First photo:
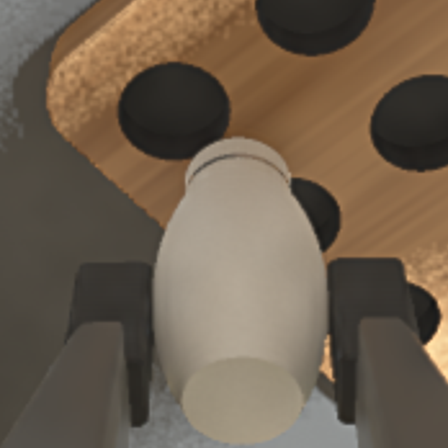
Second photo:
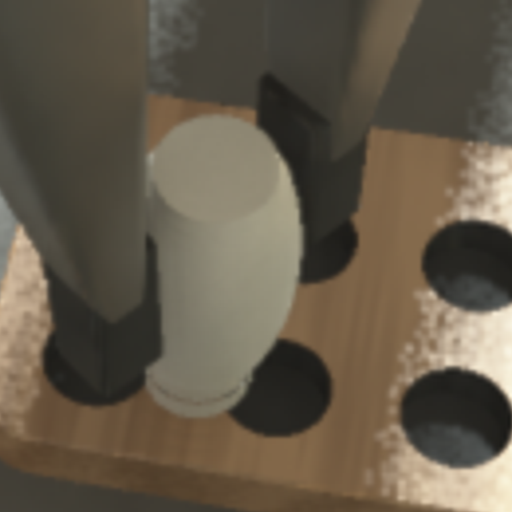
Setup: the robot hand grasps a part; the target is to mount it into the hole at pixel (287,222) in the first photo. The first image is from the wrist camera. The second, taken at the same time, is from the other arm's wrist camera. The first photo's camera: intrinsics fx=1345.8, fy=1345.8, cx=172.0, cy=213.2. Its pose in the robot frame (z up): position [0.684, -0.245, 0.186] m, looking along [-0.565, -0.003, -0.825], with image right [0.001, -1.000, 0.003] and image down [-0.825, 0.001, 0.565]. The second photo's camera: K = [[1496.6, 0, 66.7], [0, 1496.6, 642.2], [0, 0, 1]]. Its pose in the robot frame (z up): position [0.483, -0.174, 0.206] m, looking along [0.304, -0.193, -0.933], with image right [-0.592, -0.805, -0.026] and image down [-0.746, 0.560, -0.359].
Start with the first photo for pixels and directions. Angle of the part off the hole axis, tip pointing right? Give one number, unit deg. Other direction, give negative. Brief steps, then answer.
Tip at [237, 179]
30 mm back along its center line: [240, 303]
If it were straight, that would be at [247, 298]
The difference has a component of 7.4 px left
At about 7.27 px/mm, that's 7.4 / 7.27 = 1.0 mm
Its rear end leans asin(1.0 / 30) = 2° that way, so its tip points right
Answer: +2

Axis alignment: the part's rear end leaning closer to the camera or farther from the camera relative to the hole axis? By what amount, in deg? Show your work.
Tip at [237, 179]
30 mm back along its center line: [240, 303]
If it were straight, that would be at [247, 298]
The difference has a component of 4.1 px farther from the camera
At about 5.73 px/mm, that's 4.1 / 5.73 = 0.7 mm
Its rear end leans asin(0.7 / 30) = 1° that way, so its tip points closer to the camera
Answer: 1° farther

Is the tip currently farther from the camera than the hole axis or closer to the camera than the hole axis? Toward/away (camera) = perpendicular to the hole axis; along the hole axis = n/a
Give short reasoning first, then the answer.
The first photo: tip at [237, 179], hole at [287, 222]
The second photo: tip at [196, 371], hole at [275, 386]
Let g be the gap along the axis, d the offset away from the first photo's camera, and s the offset to the right in the first photo
s ≈ -7.1 mm
In the first photo it looks -7.6 mm out along the axis: 0.58 g + 0.82 d + 0.02 s = -7.6
In the second photo it looks 0.1 mm out along the axis: 0.52 g - 0.48 d + 0.71 s = 0.1
Solving: g = 0.9 mm, d = -9.7 mm
Answer: closer
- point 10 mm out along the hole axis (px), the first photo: [292, 259]
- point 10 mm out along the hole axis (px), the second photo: [282, 350]
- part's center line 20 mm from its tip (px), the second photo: [203, 300]
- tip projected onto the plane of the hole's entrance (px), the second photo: [196, 375]
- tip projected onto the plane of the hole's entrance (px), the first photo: [237, 176]

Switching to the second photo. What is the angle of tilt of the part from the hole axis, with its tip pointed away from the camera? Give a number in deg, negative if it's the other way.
+2

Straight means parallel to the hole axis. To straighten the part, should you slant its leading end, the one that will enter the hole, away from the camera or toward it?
toward
